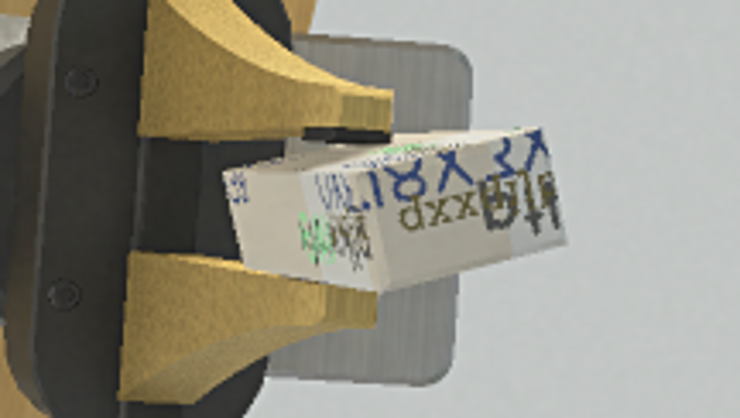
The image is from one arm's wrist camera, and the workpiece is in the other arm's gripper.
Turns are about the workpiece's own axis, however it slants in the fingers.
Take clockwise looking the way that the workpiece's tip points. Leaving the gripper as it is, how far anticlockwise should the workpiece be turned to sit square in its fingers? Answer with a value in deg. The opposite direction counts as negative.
18
